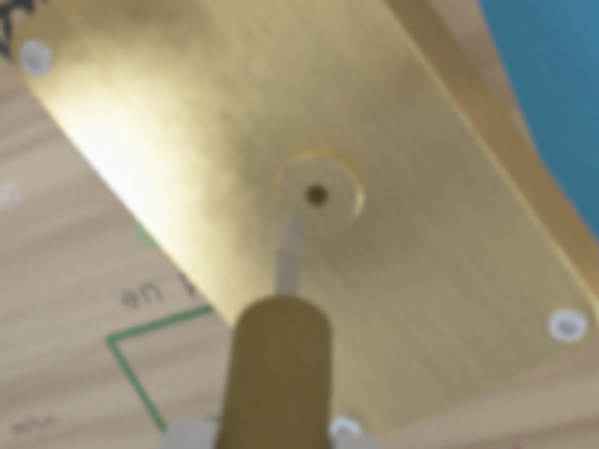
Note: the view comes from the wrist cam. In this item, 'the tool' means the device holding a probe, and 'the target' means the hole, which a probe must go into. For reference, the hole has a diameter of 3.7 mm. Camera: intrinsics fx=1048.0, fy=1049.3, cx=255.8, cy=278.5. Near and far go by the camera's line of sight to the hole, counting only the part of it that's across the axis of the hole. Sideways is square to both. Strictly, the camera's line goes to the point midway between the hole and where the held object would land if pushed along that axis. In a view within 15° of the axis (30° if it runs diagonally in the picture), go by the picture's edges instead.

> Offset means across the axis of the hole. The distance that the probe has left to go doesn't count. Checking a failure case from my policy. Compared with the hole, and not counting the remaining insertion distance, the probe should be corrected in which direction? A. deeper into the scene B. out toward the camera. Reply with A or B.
A

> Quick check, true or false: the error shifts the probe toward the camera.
True

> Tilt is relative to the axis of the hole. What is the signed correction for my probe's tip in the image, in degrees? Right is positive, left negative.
12°
